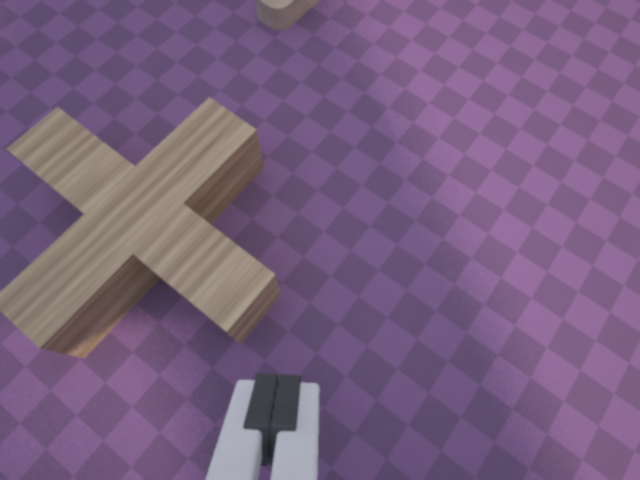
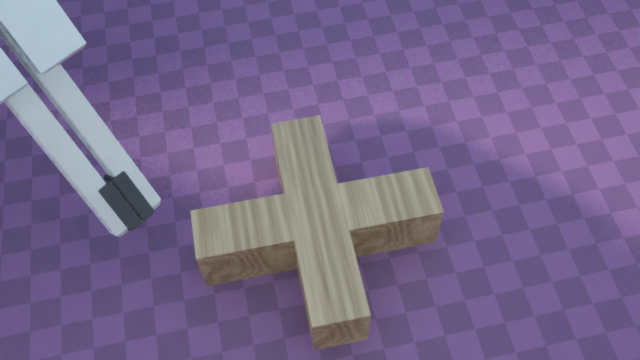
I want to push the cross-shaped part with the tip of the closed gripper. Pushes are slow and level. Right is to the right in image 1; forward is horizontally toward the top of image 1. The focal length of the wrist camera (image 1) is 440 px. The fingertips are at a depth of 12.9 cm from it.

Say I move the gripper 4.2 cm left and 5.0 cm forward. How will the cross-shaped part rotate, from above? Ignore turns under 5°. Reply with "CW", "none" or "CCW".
none

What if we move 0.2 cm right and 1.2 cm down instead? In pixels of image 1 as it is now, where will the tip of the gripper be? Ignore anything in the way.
(288, 393)

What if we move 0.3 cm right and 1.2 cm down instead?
(290, 393)
